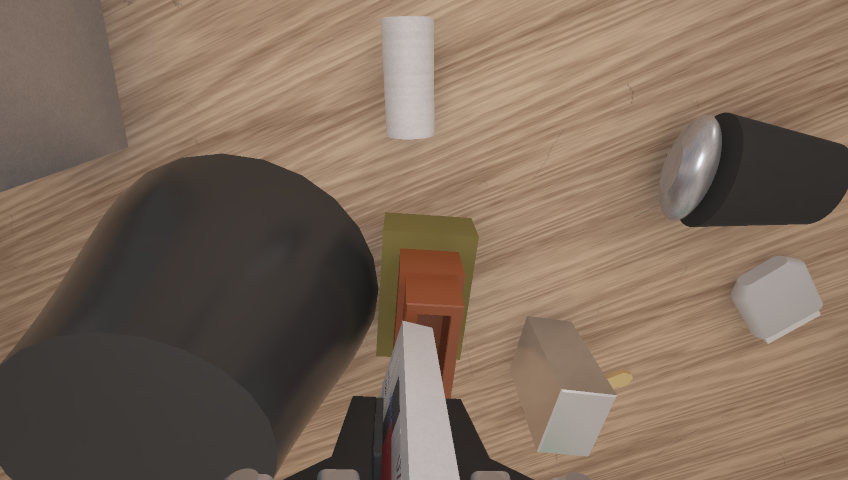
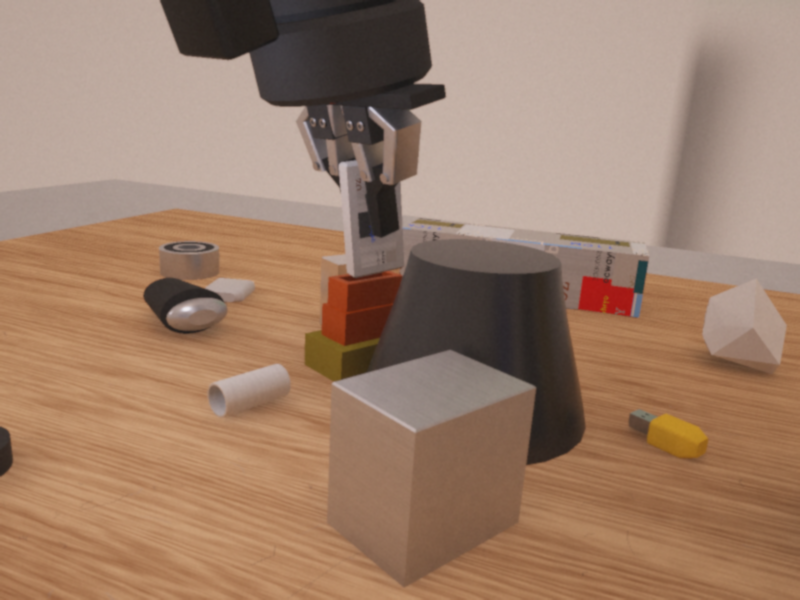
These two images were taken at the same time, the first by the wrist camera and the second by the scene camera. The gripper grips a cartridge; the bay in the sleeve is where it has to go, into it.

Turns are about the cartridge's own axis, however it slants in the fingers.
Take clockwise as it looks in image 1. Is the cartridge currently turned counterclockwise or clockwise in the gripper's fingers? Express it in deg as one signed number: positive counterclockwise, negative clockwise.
-12

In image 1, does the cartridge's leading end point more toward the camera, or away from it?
Away
